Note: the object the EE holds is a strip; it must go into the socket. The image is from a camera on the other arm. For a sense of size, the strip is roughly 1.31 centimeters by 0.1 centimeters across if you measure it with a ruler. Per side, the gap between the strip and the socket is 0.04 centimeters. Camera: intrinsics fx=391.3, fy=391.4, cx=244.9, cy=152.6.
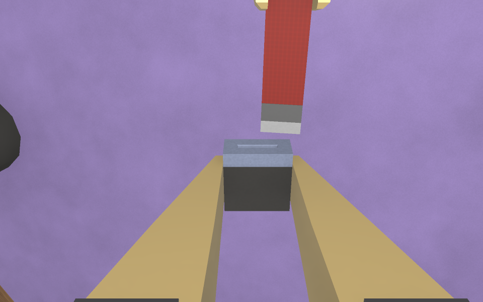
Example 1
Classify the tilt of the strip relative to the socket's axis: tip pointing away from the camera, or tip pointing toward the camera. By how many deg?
0°
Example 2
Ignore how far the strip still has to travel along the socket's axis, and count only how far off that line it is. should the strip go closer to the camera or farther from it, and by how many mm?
farther from the camera, 4.6 mm
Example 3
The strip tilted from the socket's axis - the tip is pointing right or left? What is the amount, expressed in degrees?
1° left
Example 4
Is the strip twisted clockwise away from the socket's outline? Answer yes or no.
Yes
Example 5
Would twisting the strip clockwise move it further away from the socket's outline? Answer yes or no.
Yes
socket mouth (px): (257, 146)
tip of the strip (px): (280, 132)
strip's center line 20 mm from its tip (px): (284, 73)
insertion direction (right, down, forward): [0.00, 0.89, 0.46]
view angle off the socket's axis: 63°
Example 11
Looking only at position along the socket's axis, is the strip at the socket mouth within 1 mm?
no
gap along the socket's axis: 7.7 mm
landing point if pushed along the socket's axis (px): (279, 152)
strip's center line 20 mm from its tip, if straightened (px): (282, 73)
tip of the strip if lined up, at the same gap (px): (257, 126)
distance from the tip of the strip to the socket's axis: 8.9 mm
